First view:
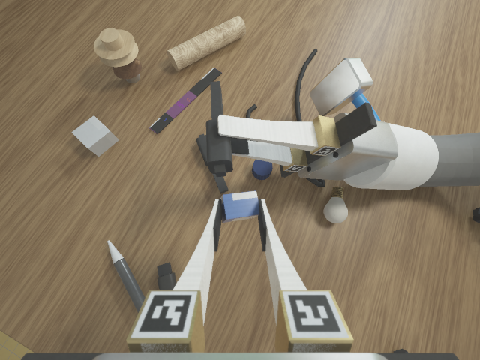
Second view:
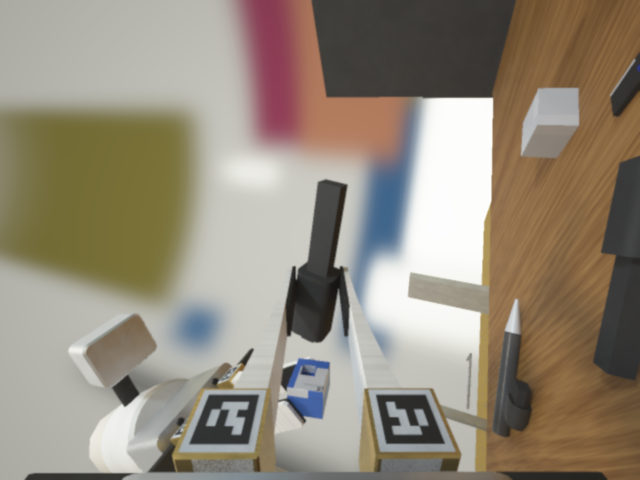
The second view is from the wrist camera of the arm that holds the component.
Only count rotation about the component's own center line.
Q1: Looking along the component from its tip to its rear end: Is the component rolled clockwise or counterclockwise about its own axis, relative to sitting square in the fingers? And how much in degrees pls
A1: Counterclockwise, 27°
